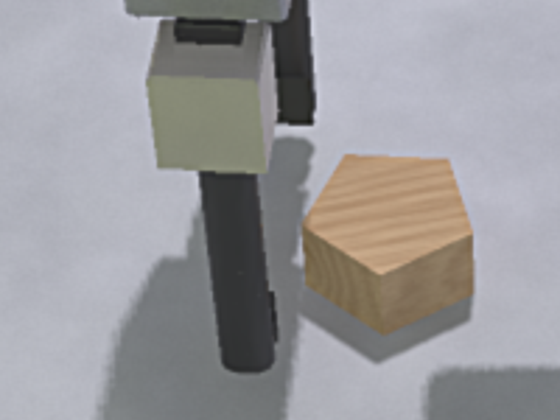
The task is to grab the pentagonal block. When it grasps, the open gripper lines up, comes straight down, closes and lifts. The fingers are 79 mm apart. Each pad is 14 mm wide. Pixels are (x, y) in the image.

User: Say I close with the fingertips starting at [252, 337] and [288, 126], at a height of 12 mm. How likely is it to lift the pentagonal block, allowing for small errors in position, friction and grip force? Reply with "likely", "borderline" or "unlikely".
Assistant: unlikely
